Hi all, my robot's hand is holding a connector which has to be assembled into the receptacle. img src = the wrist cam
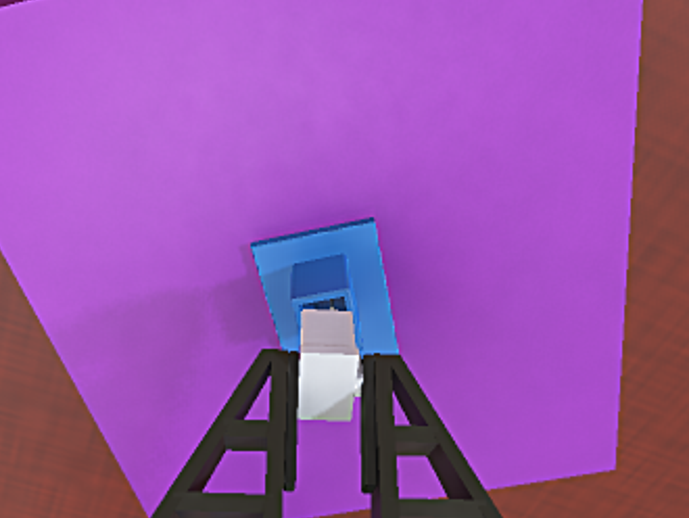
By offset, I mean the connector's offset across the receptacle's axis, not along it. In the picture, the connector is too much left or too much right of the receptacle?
Too much left
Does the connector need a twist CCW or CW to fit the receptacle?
It needs a 16° twist CCW.
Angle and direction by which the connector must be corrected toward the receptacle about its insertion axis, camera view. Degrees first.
16° counterclockwise
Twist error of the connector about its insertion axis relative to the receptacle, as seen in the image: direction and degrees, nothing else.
clockwise 16°
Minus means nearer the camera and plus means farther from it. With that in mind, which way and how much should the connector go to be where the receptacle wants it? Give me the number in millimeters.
+4.3 mm
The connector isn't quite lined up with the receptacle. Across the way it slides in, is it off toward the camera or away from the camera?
toward
